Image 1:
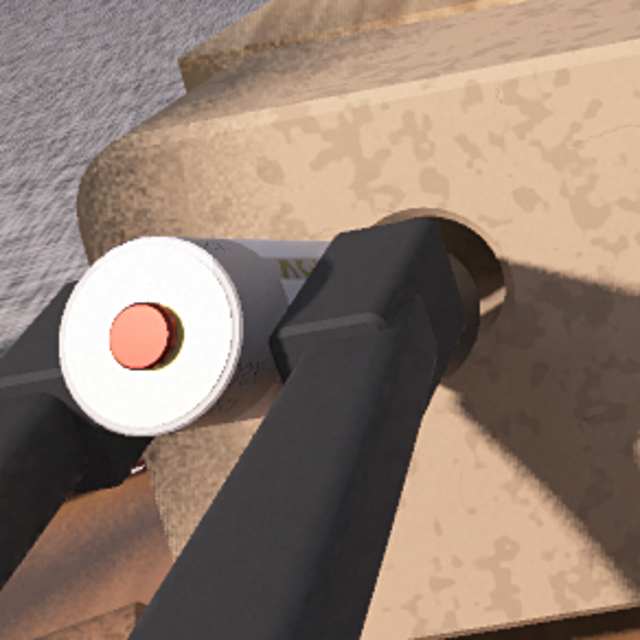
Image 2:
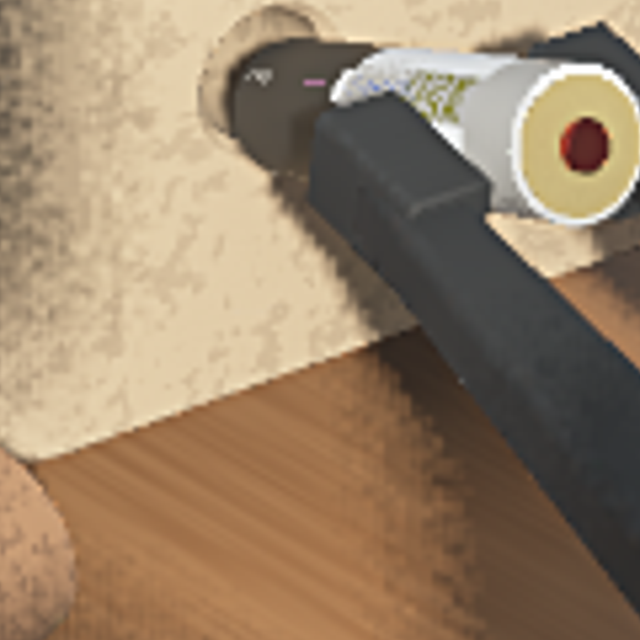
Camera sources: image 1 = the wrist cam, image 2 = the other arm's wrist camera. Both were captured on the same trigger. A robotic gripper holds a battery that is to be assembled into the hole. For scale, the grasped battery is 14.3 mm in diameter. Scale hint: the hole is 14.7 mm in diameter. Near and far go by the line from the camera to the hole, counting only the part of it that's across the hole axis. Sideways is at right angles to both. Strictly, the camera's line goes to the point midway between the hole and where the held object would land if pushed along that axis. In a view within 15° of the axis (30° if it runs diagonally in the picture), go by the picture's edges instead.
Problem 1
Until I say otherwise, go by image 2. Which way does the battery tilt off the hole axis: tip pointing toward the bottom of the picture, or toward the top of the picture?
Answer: Down
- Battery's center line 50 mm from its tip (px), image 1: [147, 335]
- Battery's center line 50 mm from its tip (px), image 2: [581, 145]
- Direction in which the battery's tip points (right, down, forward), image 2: [-0.44, -0.08, 0.89]
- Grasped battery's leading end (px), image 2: [293, 107]
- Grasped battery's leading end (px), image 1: [412, 317]
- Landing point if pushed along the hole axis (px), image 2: [267, 87]
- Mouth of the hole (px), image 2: [270, 80]
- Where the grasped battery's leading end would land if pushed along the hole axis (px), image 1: [427, 297]
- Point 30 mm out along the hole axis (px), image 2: [439, 210]
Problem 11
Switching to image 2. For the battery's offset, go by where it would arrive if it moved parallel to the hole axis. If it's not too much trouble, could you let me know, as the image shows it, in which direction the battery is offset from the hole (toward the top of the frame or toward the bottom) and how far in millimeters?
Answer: Toward the bottom of the frame, 0.8 mm
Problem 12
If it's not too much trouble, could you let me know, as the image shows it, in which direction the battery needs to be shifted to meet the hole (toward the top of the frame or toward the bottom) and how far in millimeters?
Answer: Toward the top of the frame, 0.8 mm
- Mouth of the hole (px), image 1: [429, 290]
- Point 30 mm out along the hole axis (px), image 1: [320, 426]
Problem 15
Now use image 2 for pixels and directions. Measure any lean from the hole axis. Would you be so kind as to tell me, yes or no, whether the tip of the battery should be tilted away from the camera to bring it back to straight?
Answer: No
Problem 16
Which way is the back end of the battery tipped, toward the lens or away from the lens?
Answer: Toward the lens
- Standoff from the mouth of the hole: 4.9 mm
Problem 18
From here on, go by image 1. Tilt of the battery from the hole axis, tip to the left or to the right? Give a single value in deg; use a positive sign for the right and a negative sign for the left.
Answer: 4
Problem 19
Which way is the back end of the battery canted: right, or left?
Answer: It's canted left.
